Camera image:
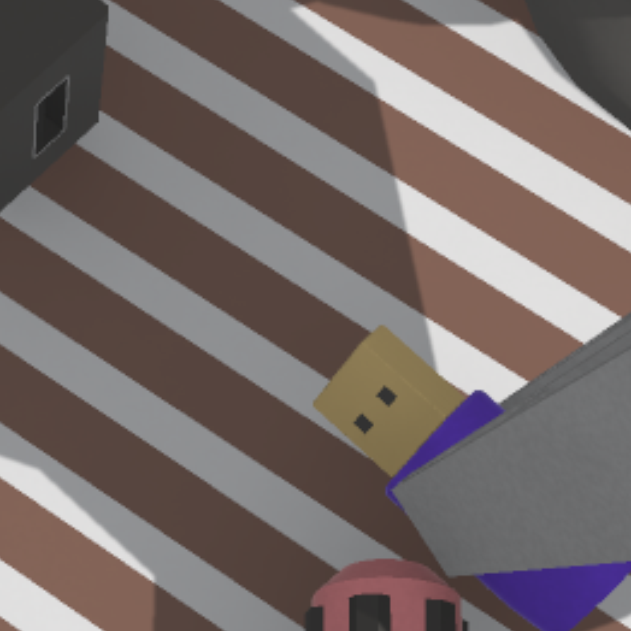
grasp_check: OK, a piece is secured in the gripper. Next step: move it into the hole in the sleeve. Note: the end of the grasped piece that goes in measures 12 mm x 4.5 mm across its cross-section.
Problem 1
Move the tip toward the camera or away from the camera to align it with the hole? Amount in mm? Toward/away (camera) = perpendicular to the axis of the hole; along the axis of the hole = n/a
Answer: Away, 1.3 mm

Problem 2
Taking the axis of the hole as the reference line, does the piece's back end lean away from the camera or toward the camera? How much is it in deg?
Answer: Away, 5°

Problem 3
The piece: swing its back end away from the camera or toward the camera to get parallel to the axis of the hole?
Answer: Toward

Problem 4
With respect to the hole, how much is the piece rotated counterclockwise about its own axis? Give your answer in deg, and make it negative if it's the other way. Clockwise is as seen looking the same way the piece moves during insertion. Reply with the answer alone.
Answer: -24

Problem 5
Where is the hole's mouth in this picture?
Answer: (50, 117)

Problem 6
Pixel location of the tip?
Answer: (345, 364)

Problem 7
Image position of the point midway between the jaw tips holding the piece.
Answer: (465, 494)

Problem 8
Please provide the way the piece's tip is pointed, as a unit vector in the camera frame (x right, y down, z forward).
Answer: [-0.72, -0.67, 0.18]

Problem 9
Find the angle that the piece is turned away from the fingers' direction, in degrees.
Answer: 73°

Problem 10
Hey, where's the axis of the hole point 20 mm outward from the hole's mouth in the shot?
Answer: (180, 228)

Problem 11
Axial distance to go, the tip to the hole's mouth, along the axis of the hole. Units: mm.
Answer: 44.1 mm

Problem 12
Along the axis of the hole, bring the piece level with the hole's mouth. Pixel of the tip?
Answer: (50, 111)
